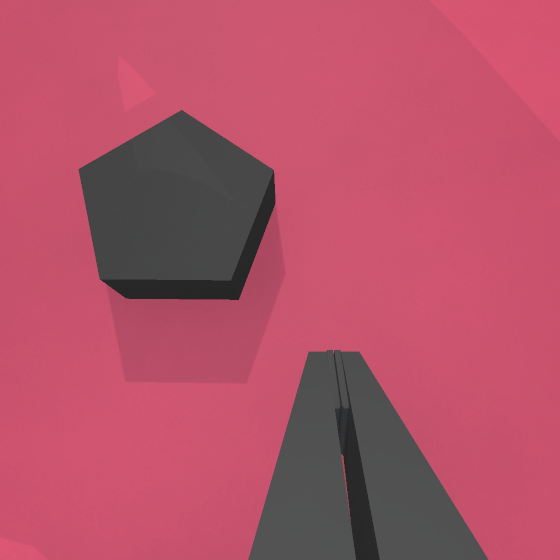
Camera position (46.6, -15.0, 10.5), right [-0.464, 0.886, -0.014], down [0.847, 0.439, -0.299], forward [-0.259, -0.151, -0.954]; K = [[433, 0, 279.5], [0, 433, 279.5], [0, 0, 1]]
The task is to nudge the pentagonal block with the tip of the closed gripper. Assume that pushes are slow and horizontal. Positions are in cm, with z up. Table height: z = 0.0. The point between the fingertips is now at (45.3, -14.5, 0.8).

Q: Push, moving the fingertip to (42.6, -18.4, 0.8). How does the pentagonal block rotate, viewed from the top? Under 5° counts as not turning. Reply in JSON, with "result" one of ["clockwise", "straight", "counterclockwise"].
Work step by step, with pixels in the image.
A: The push goes from (331, 373) to (236, 201).
In the image, it goes mostly up.
The center of mass is at (181, 214).
The push's line passes right of the center of mass.
Pushing up, right of the center of mass, turns it counterclockwise.
Answer: {"result": "counterclockwise"}
